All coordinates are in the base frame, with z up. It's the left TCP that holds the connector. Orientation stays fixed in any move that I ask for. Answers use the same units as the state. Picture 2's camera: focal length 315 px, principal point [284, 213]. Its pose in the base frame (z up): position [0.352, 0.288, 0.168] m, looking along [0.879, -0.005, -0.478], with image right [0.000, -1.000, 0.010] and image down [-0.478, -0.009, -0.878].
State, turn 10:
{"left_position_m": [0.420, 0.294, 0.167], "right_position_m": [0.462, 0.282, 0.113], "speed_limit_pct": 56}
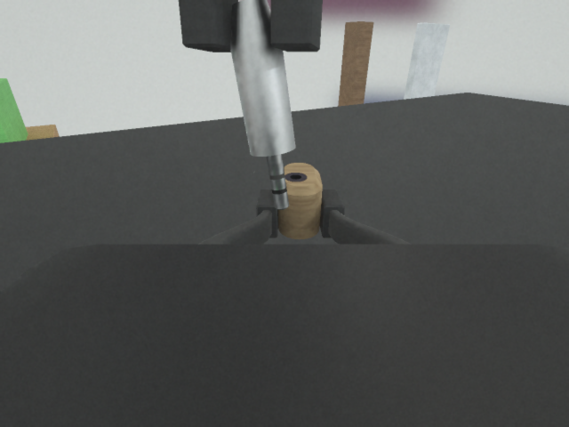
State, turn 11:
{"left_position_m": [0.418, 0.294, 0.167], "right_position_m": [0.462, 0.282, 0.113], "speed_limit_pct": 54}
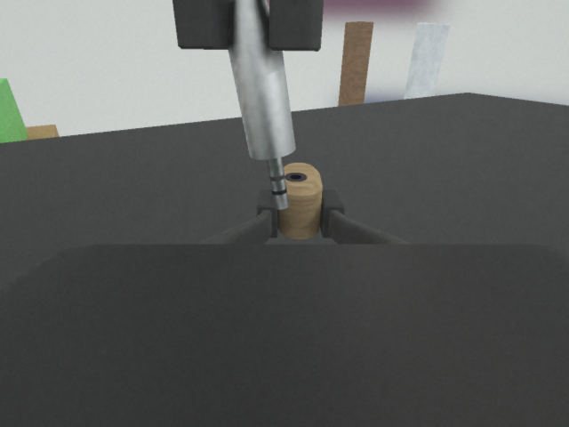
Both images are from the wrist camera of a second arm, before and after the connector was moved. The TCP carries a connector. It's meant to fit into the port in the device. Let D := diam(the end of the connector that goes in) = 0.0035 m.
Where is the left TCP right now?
[0.418, 0.294, 0.167]
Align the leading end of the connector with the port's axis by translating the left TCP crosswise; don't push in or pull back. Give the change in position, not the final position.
[0.034, -0.004, 0.002]
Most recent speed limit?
54%
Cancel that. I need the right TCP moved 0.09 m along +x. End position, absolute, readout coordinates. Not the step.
[0.552, 0.282, 0.113]
